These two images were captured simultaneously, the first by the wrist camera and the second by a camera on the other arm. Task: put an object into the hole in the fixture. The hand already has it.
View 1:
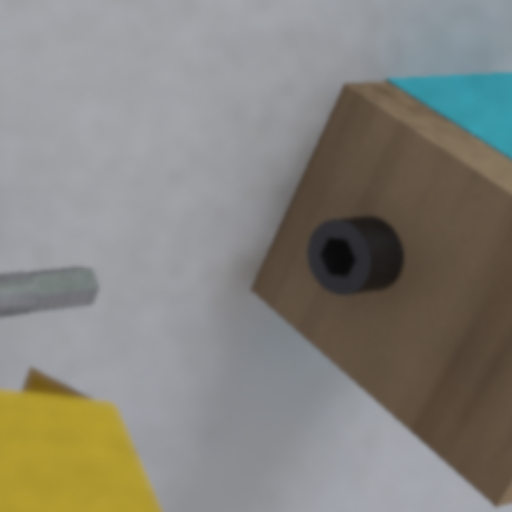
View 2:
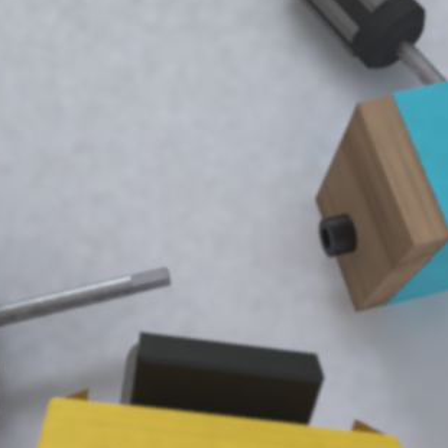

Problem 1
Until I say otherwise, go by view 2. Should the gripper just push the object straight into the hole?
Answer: Yes. It's lined up and straight, so guide it straight in.
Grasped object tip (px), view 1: (87, 285)
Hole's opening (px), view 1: (337, 257)
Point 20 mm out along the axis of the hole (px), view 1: (229, 270)
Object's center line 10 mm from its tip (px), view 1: (23, 292)
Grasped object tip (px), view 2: (168, 275)
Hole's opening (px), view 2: (326, 238)
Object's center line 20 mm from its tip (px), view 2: (94, 293)
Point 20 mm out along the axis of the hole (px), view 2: (255, 255)
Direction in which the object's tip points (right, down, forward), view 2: [0.97, -0.24, 0.10]
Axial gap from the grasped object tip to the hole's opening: 43.7 mm
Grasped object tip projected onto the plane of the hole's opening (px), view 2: (325, 238)
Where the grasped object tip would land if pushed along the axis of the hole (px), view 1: (337, 255)
